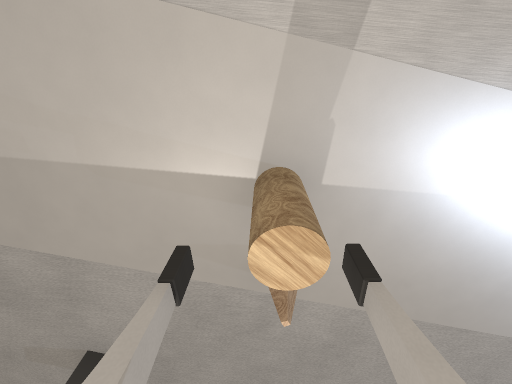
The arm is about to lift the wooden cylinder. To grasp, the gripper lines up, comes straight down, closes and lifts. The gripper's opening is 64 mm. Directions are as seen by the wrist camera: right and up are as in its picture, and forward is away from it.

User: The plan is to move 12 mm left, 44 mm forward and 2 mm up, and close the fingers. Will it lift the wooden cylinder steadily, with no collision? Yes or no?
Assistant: No

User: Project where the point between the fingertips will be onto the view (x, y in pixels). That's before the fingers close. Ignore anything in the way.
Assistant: [243, 233]

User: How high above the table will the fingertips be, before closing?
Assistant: 40 mm

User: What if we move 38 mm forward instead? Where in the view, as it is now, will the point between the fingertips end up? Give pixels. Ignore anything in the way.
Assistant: [264, 238]

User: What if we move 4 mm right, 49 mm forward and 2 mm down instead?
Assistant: [269, 237]

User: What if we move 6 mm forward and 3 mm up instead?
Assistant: [266, 245]

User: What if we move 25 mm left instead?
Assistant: [207, 256]

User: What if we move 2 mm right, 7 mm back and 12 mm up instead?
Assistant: [273, 231]

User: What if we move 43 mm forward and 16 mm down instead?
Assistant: [263, 262]

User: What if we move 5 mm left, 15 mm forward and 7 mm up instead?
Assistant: [255, 234]
